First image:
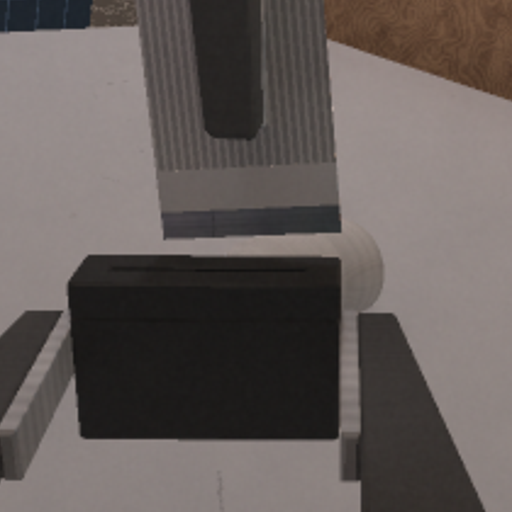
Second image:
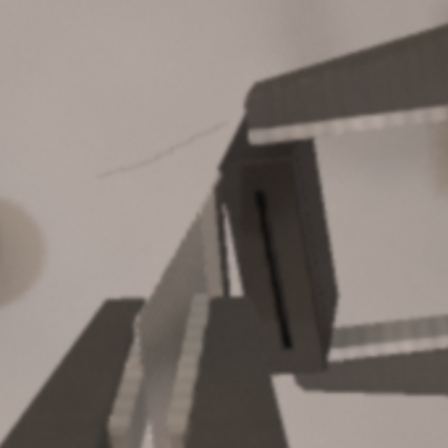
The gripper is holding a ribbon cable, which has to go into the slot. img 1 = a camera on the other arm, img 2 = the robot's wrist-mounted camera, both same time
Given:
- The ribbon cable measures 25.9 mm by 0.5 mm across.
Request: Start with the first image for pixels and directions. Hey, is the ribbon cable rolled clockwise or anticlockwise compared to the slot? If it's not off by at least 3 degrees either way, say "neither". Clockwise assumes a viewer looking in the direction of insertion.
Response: Clockwise
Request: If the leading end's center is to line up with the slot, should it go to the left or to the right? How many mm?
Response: 6 mm left
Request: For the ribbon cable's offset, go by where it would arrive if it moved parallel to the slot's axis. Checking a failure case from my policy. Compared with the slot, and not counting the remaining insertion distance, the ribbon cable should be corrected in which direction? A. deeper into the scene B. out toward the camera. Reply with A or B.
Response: B
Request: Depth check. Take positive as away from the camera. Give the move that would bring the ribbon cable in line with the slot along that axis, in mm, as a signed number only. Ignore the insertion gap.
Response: -5
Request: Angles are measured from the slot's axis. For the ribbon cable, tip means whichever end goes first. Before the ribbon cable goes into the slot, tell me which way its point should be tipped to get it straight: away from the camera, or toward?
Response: Away
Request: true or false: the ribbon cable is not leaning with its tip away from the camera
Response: true
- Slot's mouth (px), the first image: (208, 268)
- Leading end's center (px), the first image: (251, 235)
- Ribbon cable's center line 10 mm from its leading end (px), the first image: (245, 166)
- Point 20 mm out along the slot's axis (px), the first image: (203, 126)
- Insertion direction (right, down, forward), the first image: [-0.01, 0.95, 0.32]
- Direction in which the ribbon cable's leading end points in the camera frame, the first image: [0.07, 0.97, 0.22]
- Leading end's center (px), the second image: (226, 252)
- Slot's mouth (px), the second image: (274, 273)
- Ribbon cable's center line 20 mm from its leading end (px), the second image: (185, 335)
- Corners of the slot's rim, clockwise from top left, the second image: (254, 192), (263, 191), (292, 349), (284, 349)
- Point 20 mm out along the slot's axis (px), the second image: (252, 345)
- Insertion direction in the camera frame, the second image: [0.09, -0.39, 0.92]
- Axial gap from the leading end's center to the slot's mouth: 3 mm
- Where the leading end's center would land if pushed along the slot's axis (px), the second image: (229, 244)
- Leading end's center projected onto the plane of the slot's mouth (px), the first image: (252, 254)
